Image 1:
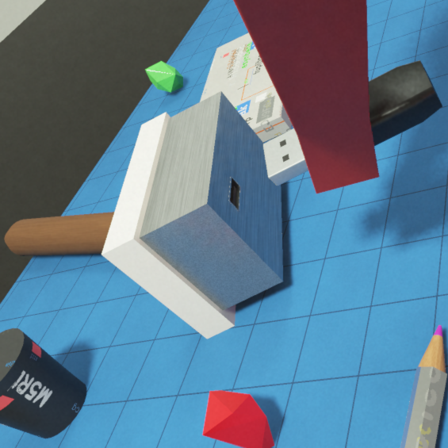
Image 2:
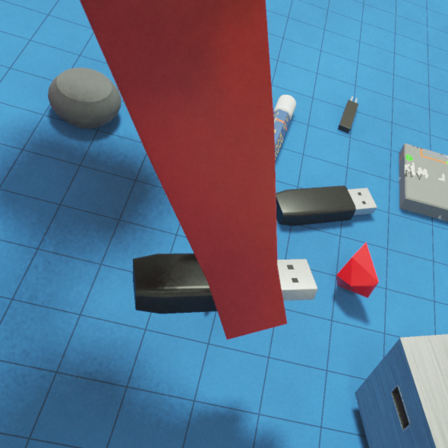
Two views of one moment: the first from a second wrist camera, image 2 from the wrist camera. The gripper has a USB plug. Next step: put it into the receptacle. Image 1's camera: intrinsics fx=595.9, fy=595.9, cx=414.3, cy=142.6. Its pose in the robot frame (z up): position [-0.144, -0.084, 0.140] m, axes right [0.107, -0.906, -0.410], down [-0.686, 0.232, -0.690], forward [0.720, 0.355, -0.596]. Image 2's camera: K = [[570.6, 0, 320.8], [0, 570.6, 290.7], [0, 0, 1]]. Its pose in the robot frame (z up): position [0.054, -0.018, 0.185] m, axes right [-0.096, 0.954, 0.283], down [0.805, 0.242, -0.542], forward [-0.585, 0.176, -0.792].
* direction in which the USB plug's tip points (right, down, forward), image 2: [0.93, -0.03, 0.36]
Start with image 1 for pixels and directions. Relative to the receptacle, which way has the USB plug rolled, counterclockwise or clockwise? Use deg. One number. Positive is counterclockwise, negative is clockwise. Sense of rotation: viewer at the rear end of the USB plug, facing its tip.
+12
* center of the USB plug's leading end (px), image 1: (269, 165)
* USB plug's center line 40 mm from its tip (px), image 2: (162, 283)
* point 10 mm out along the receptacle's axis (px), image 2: (370, 411)
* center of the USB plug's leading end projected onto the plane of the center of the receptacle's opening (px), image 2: (400, 276)
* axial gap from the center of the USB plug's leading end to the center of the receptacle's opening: 2.86 cm
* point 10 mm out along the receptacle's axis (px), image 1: (261, 180)
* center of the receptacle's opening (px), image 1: (235, 193)
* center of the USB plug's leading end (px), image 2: (310, 279)
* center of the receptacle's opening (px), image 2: (400, 407)
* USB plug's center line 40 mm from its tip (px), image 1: (407, 95)
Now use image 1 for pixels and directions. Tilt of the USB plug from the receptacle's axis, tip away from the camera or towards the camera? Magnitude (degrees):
0 degrees
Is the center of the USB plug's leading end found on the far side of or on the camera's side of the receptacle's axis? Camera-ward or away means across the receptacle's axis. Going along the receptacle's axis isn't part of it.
camera's side
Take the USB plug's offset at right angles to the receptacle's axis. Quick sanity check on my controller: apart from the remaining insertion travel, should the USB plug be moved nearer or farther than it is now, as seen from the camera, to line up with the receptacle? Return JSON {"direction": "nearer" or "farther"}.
{"direction": "farther"}
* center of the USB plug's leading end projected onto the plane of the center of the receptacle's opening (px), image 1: (175, 212)
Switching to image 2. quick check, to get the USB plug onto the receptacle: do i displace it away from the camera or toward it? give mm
away from the camera, 7.7 mm
